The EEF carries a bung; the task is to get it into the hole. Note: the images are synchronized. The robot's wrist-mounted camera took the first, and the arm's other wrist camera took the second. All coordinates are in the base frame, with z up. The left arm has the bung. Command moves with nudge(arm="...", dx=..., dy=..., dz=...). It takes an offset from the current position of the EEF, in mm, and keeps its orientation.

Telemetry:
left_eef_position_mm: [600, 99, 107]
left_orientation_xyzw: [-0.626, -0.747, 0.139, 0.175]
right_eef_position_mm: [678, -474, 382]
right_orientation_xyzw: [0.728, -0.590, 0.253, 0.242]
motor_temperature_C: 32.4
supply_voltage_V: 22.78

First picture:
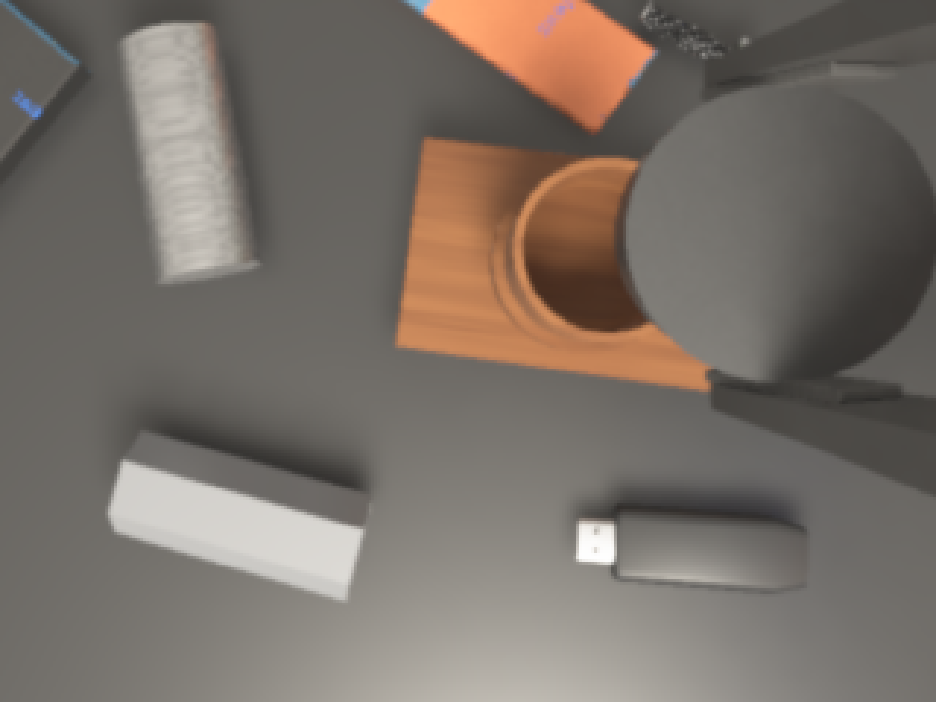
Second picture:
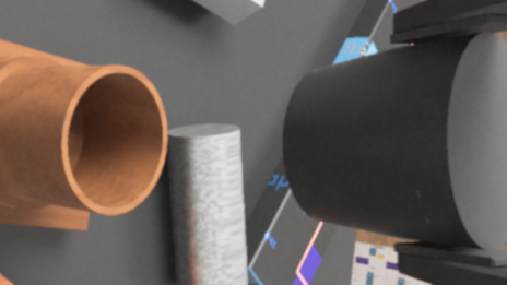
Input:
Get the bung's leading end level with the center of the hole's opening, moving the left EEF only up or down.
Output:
nudge(arm="left", dx=0, dy=0, dz=-48)

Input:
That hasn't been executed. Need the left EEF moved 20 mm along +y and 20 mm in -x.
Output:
nudge(arm="left", dx=-20, dy=20, dz=0)
